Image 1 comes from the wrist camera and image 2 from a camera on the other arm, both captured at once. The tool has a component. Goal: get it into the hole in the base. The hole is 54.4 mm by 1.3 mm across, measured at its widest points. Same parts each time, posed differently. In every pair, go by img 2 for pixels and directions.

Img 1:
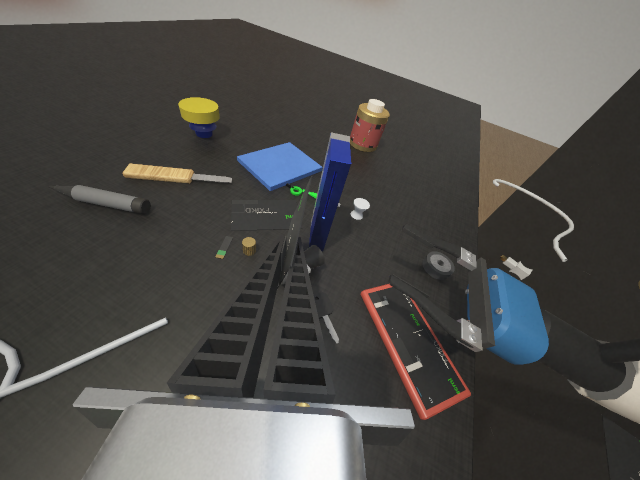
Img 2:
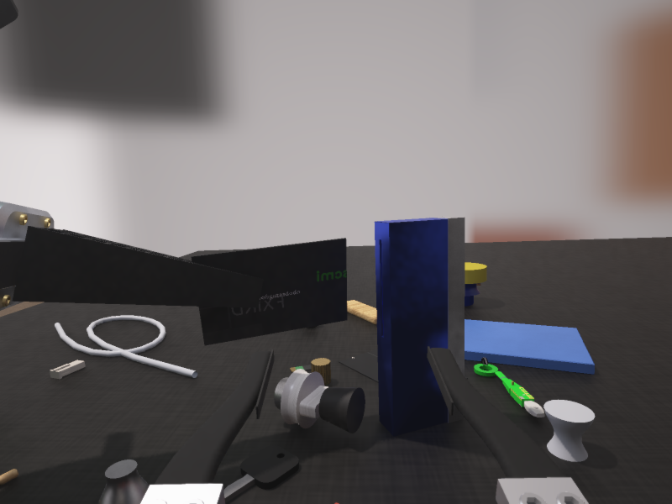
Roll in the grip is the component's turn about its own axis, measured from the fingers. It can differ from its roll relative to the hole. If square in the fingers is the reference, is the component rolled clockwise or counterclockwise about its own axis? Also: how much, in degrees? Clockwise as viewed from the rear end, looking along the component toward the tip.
clockwise, 17°

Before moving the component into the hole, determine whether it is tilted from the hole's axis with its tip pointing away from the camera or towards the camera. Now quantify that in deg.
towards, 4°

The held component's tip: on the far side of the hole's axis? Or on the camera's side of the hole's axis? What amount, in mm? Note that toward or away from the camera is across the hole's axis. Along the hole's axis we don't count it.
far side, 24.3 mm

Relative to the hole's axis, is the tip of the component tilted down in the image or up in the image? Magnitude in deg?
up, 2°
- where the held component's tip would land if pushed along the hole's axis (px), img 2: (362, 278)

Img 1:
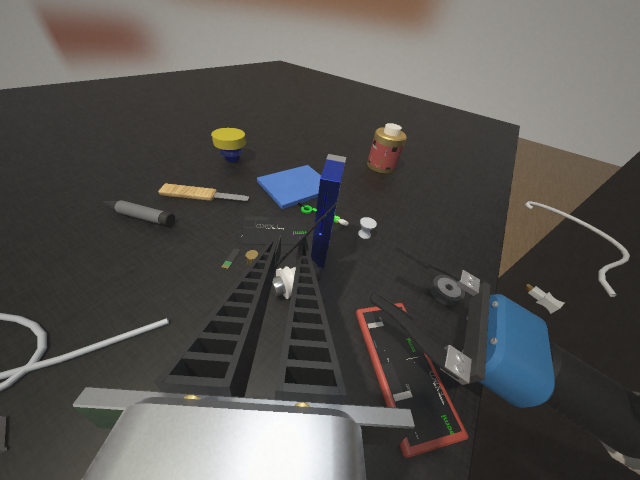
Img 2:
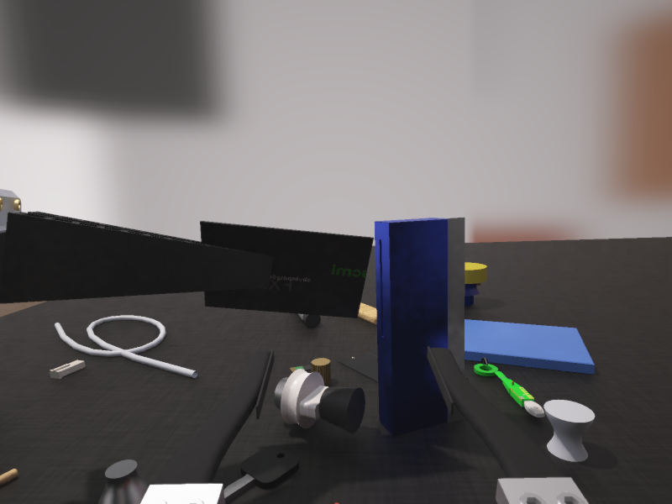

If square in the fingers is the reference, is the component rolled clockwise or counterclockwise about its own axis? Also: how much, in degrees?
clockwise, 29°

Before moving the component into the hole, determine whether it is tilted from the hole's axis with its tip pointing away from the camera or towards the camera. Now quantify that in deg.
towards, 14°

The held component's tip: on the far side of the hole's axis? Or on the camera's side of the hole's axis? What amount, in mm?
camera's side, 3.9 mm

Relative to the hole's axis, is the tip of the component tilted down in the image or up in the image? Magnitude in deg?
down, 12°
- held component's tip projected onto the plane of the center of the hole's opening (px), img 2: (383, 278)

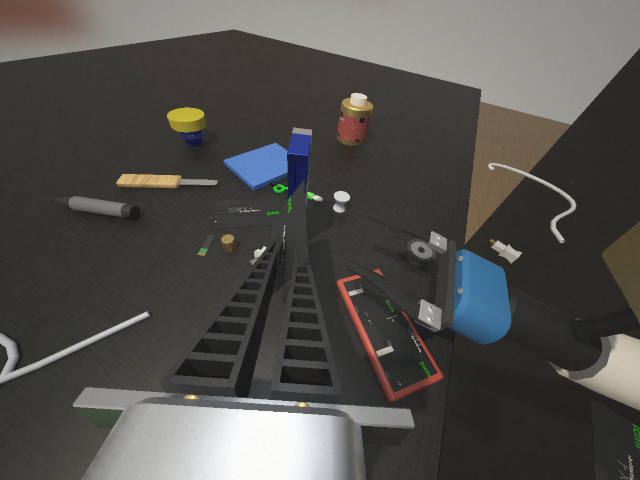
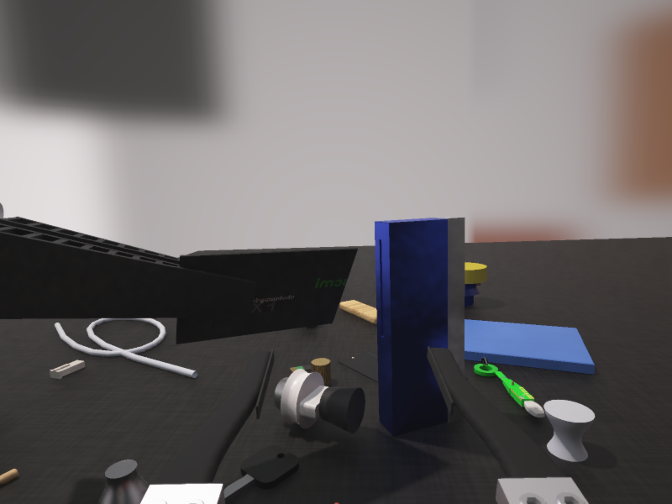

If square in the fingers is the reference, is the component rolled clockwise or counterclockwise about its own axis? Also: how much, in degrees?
clockwise, 30°

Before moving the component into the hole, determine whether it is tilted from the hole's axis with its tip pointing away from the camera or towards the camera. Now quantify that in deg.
away, 7°

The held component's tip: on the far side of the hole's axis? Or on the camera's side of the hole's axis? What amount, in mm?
far side, 3.7 mm

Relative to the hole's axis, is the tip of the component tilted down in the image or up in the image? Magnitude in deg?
down, 1°
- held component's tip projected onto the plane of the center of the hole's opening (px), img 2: (377, 284)

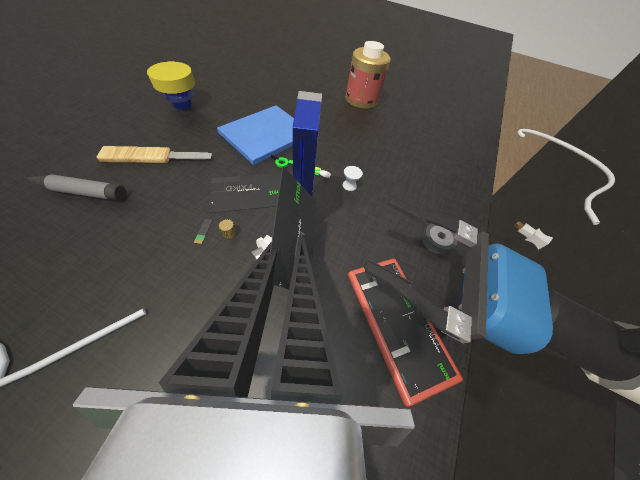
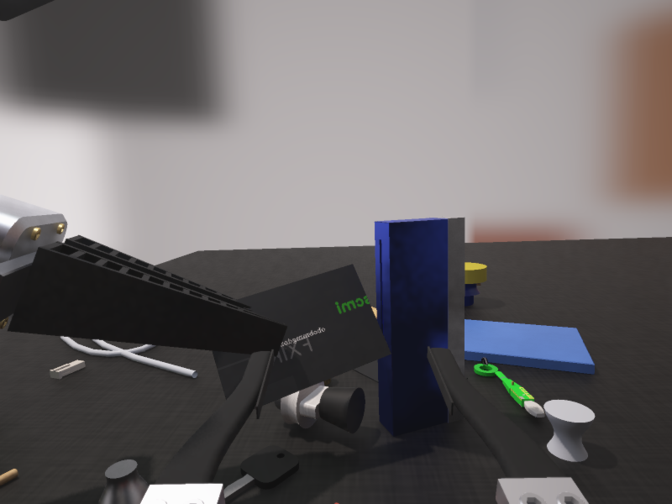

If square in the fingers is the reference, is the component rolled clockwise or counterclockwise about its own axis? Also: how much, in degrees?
counterclockwise, 31°

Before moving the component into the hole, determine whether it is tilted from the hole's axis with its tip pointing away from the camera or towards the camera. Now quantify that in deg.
towards, 2°

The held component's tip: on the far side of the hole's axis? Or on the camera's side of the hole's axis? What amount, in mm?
far side, 1.7 mm

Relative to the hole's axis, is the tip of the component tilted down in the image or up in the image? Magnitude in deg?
up, 10°
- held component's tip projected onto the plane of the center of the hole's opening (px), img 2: (382, 305)

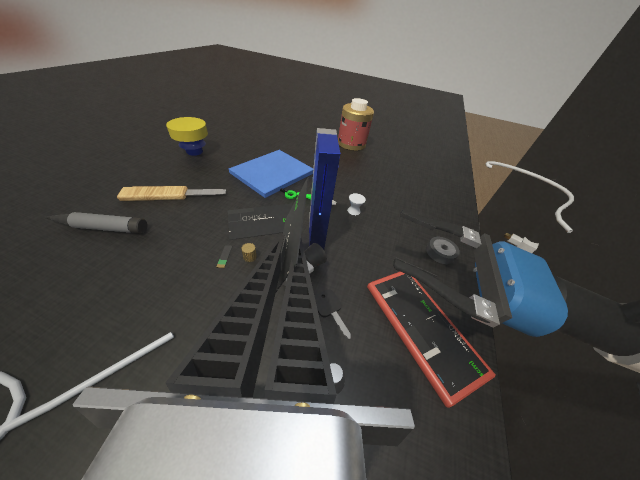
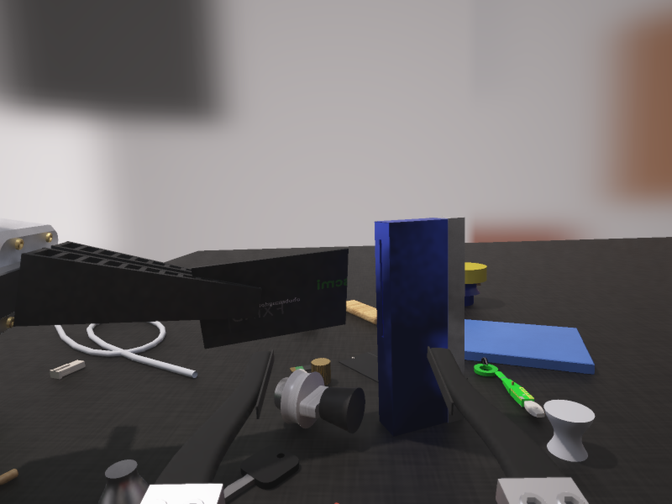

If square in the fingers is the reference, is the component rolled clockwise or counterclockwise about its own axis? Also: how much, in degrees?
clockwise, 20°

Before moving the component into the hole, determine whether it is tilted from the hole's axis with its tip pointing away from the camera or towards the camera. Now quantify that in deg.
towards, 5°

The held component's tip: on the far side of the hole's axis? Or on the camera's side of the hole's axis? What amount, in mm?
far side, 24.2 mm

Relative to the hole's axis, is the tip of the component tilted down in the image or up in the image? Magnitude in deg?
up, 2°
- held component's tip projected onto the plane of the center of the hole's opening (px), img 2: (363, 286)

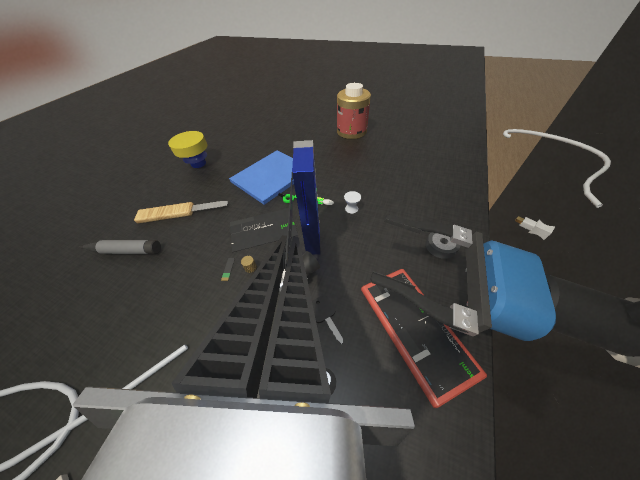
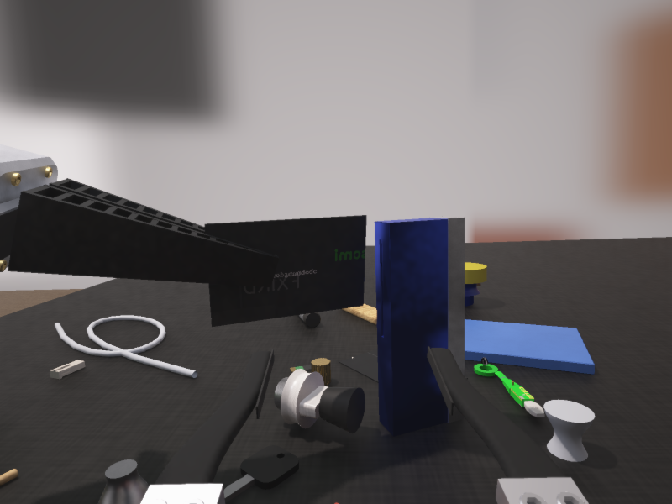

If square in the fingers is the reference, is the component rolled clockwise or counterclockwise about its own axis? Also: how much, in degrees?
0°

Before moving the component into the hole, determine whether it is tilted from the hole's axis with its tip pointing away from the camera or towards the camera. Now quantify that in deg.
0°

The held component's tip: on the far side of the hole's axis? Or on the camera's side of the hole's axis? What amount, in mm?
far side, 6.9 mm

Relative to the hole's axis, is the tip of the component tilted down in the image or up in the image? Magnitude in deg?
0°
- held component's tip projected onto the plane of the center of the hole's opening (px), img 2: (372, 260)
